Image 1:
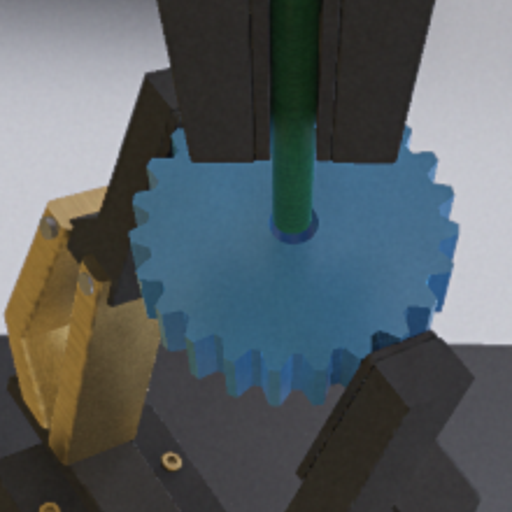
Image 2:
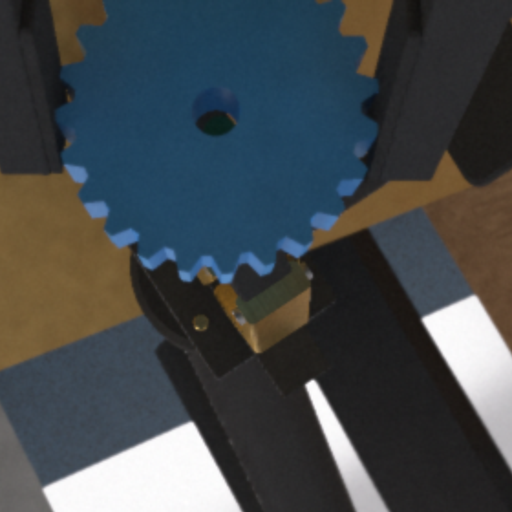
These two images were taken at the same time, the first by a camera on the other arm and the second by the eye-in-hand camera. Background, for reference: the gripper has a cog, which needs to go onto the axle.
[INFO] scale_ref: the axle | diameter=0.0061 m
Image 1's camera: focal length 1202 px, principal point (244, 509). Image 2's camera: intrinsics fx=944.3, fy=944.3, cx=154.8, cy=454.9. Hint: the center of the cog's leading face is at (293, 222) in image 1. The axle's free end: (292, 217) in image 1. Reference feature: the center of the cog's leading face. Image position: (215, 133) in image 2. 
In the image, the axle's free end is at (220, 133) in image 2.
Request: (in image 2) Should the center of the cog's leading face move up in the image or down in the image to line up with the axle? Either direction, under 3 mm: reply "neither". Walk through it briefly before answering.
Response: Leading end at (215, 133), axle at (220, 133)
Gap along the axis ≈ 3.3 mm
Pushed straight on, it lands at (215, 138)
Its miss has a component of 5.0 px down in the image
Scale that way ≈ 5.78 px/mm
Offset = 5.0 / 5.78 = 0.9 mm
So: neither

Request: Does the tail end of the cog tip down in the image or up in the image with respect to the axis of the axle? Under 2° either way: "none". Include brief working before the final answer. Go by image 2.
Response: Leading end at (215, 133)
10 mm back along its center line: (215, 116)
If it were straight, that would be at (215, 116)
The difference has a component of 0.0 px up in the image
At about 6.29 px/mm, that's 0.0 / 6.29 = 0.0 mm
Its tail end leans asin(0.0 / 10) = 0° that way
So: none
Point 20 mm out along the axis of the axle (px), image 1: (291, 283)
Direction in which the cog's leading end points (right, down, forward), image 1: [-0.03, -0.34, -0.94]
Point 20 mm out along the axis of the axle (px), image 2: (221, 97)
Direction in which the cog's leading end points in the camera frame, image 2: [0.06, -0.07, 1.00]
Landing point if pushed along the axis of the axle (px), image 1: (294, 210)
